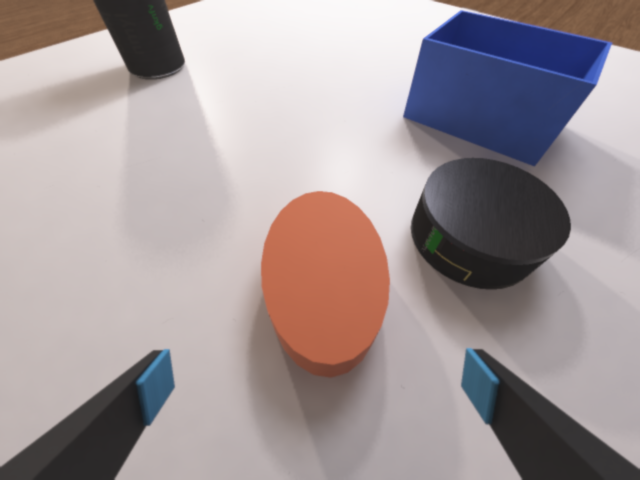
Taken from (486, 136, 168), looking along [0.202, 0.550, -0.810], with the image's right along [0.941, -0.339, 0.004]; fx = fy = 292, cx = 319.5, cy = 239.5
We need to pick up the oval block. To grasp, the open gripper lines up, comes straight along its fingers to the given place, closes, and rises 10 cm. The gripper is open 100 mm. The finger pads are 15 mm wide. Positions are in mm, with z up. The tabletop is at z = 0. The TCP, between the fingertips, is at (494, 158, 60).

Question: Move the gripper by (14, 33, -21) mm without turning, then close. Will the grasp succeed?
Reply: No.

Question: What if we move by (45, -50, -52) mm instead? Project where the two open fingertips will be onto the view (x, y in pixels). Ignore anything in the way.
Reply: (340, 477) and (573, 475)

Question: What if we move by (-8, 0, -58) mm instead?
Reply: (203, 400) and (403, 399)

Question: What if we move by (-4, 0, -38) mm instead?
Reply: (197, 390) and (421, 389)

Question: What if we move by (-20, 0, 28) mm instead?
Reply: (46, 369) and (442, 367)
